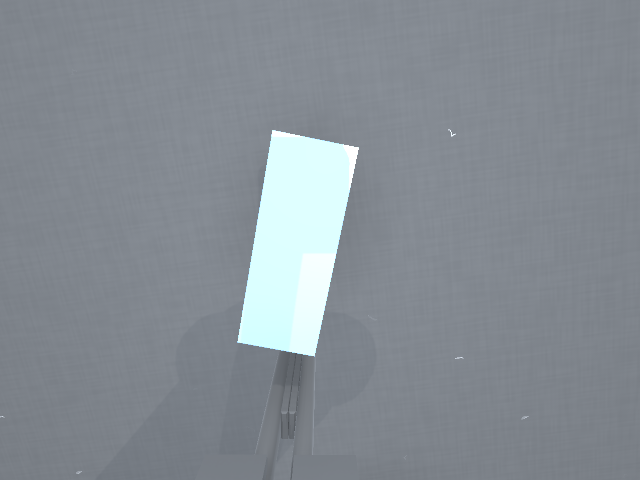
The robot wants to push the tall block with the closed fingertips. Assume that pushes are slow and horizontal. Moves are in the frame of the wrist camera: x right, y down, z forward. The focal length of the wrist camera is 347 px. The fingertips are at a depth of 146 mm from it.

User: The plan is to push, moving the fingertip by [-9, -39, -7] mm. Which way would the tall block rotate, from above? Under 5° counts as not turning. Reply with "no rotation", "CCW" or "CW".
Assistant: CW
